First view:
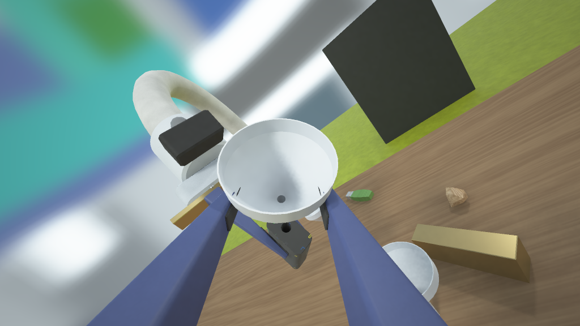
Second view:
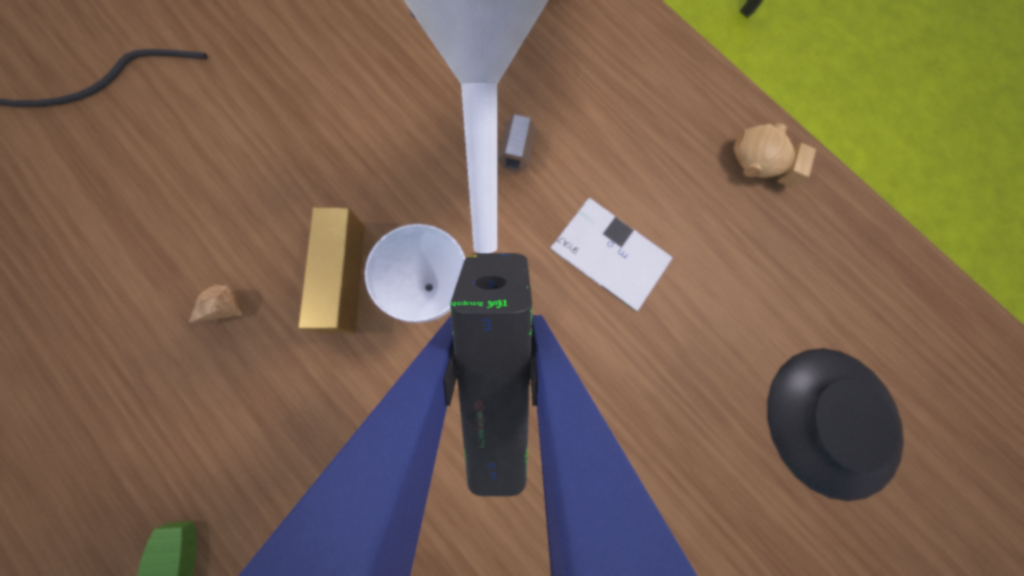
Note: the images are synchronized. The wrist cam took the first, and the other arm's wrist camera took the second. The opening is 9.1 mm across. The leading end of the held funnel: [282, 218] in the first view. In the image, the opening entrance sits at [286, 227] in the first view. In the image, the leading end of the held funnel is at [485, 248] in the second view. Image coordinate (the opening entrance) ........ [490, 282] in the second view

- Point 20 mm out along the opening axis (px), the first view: [285, 218]
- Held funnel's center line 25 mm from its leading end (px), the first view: [281, 206]
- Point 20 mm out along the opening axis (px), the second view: [488, 213]
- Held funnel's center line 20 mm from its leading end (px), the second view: [482, 168]
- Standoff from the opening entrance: 11.7 mm
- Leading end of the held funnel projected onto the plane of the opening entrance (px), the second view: [486, 288]
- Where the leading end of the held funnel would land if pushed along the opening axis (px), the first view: [283, 223]
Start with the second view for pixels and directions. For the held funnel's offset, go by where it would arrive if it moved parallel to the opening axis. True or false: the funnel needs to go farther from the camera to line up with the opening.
True
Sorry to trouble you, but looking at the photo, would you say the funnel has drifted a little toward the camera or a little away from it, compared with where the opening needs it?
toward
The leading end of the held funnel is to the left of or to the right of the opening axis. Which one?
Left
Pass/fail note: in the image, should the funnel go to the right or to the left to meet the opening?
To the right
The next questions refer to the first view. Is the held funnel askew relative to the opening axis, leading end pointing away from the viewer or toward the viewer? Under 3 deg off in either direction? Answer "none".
none
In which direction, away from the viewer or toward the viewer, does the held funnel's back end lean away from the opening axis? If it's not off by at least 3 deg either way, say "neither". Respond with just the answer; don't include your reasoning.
neither
